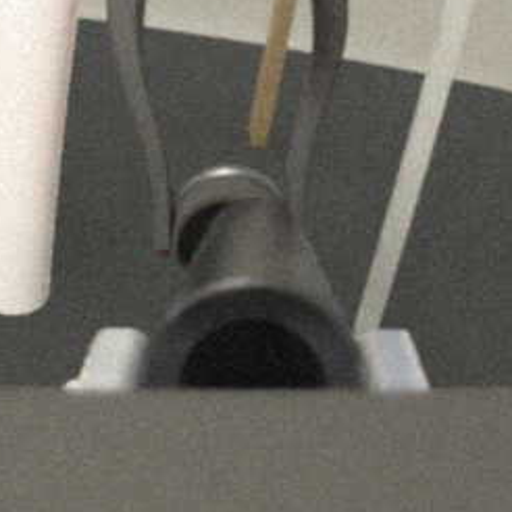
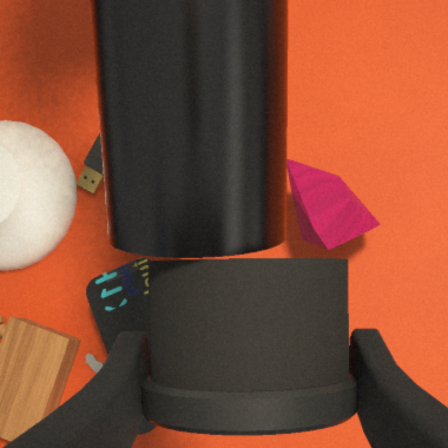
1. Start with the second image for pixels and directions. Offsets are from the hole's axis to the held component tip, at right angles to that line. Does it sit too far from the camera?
No.
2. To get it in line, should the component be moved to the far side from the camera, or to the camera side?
To the far side from the camera, 2.0 mm.
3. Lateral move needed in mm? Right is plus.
7.9 mm
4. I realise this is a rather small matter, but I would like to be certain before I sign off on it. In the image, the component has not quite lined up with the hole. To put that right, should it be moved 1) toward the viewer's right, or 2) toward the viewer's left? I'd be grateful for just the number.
1
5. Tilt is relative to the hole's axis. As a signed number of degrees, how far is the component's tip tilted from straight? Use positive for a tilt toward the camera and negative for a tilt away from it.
-15.2°
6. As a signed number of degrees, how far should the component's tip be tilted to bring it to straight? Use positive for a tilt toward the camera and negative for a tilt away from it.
+15.2°
